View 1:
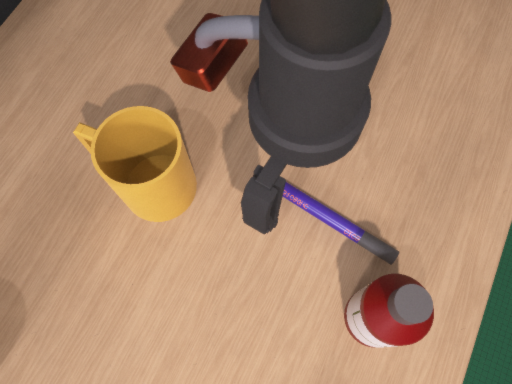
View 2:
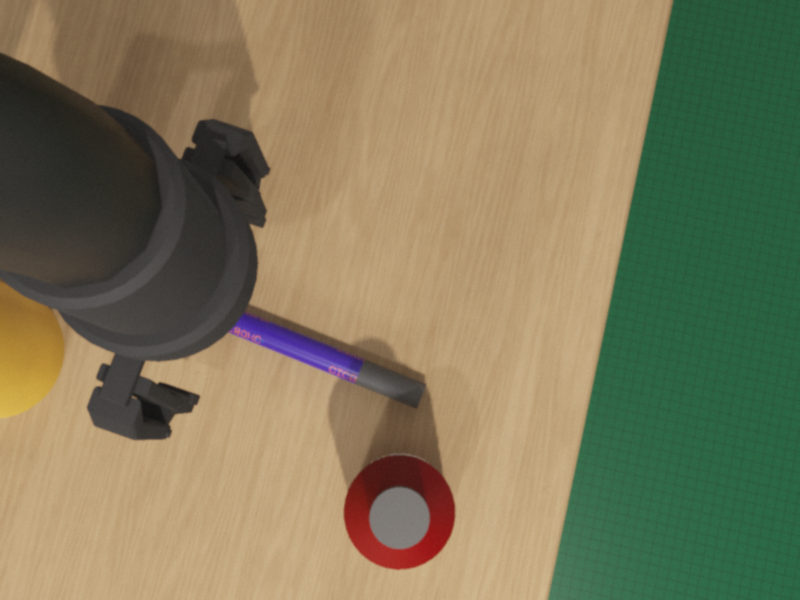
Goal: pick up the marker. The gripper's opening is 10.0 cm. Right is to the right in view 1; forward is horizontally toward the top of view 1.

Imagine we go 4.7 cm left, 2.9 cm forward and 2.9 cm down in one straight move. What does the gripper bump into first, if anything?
Nothing
